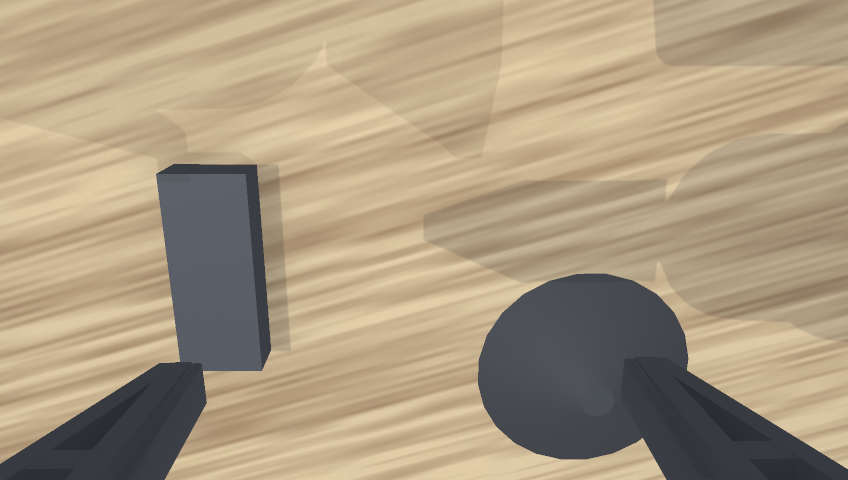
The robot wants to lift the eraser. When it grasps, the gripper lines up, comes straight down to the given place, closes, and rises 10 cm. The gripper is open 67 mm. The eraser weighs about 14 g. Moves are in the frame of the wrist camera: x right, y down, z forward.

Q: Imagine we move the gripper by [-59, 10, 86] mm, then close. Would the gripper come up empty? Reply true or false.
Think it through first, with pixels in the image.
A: Open fingertips: [107, 351] and [333, 349]
Their height above the table: 7 mm
Way in: clear.
The fingers overlap it by 6 mm from their tips.
Width at the pads: 23 mm
Once gripped, the pads press on it head-on.
Weight: about 14 g
Center of mass: [218, 269], 27 mm horizontally from the middle of where it's gripped
The pads can hold that.
Answer: false
